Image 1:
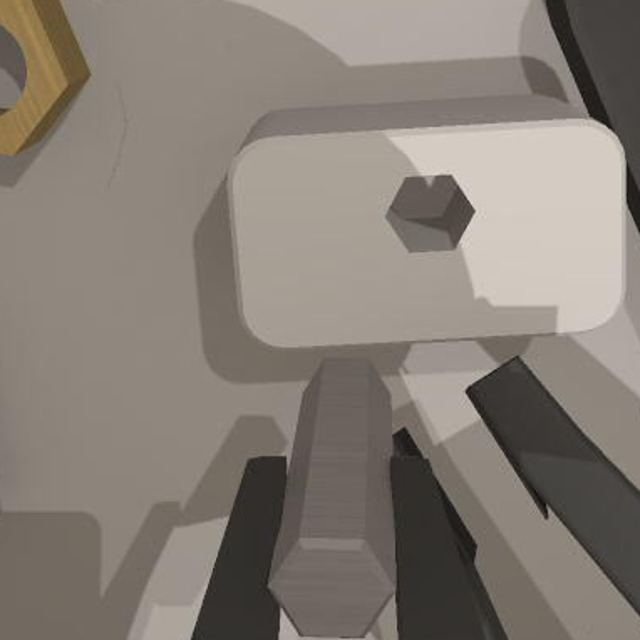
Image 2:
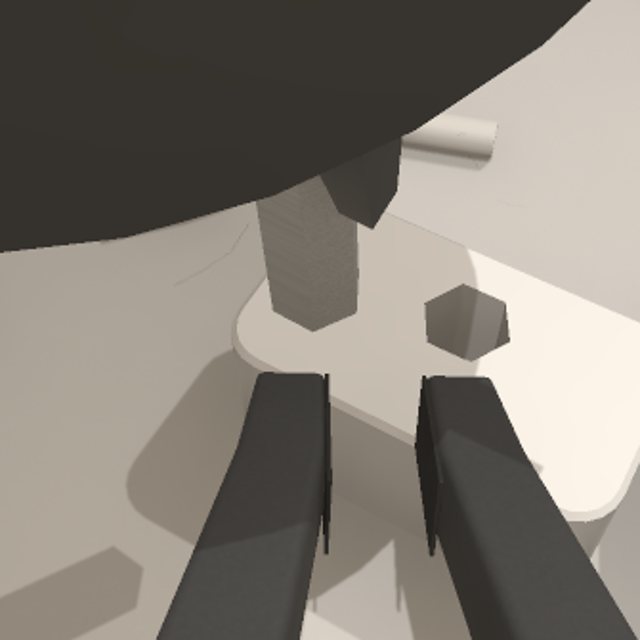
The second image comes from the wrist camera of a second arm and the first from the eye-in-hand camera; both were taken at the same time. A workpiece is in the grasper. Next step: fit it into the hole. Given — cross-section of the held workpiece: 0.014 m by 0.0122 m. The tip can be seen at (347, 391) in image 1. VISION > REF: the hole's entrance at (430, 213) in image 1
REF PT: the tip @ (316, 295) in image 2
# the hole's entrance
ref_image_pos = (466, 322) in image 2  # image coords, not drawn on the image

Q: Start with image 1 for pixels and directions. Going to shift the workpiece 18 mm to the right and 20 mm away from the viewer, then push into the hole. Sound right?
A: No. That move goes the wrong way. Swing the workpiece's back end 2° to the right, pivoting on its tip. Turn it 4° anticlockwise, as seen from its back end. Move the workpiece 18 mm to the right and 20 mm toward the viewer. Then slide it straight in.

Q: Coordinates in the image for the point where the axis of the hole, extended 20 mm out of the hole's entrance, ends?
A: (442, 246)

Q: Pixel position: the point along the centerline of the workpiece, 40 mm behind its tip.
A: (335, 546)

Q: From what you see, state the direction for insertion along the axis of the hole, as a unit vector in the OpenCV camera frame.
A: [0.00, -0.20, 0.98]

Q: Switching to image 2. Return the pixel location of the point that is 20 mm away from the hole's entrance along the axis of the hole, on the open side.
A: (479, 249)

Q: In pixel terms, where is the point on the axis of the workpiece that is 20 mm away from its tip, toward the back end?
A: (308, 204)

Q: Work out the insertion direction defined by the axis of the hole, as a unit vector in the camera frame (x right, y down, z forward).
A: [0.00, 0.55, 0.83]

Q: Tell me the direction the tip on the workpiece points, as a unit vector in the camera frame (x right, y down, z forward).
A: [0.04, 0.57, 0.82]

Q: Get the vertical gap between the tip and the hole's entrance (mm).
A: 23 mm

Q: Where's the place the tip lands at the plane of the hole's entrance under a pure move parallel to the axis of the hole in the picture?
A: (319, 377)

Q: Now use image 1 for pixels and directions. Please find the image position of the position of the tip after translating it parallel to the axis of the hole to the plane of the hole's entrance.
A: (346, 334)

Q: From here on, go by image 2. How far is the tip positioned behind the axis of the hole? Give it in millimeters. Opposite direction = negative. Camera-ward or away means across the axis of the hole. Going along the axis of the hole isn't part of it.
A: -13

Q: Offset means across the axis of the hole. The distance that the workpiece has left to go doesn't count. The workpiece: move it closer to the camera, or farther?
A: Farther

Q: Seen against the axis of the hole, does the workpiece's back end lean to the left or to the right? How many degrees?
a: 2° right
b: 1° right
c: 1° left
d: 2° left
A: d

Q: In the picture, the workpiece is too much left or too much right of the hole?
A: Too much left

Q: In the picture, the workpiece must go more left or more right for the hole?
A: More right
